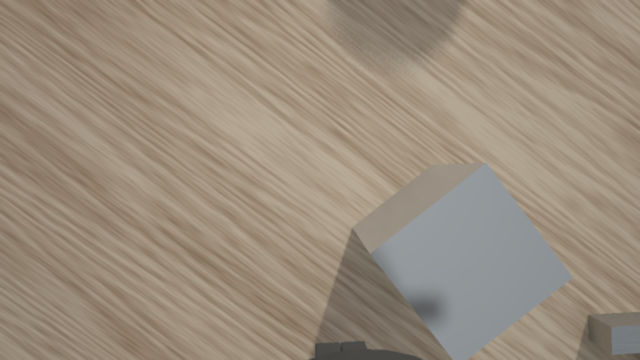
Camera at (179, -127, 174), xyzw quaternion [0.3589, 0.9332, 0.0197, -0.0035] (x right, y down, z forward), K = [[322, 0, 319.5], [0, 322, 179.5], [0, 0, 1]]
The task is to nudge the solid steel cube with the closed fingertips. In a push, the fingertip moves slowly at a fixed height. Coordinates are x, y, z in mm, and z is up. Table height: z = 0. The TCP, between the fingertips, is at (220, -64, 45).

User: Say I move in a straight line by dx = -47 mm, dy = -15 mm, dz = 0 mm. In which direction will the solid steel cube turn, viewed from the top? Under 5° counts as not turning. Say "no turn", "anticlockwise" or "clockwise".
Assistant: clockwise
